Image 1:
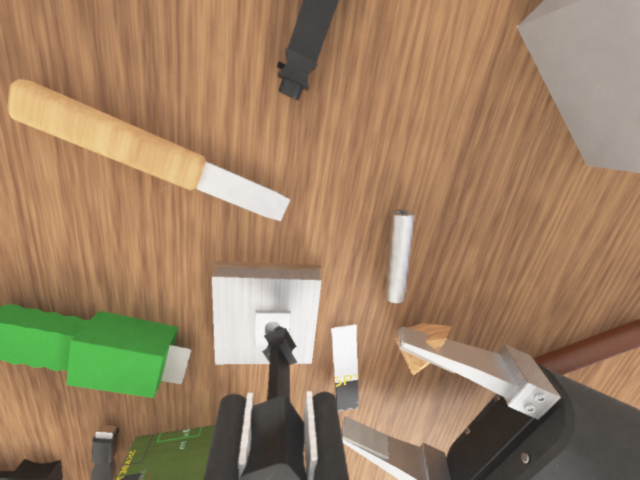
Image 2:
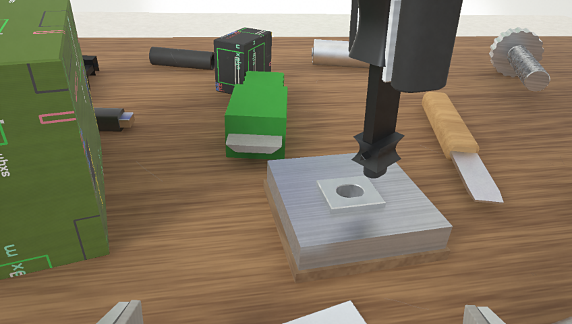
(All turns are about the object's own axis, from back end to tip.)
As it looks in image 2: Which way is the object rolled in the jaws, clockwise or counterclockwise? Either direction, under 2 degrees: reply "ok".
Counterclockwise

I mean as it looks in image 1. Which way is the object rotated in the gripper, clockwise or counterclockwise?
Counterclockwise

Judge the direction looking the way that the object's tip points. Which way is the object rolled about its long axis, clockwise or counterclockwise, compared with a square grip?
Counterclockwise

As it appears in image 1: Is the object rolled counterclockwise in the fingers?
Yes

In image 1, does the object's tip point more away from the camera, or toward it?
Away
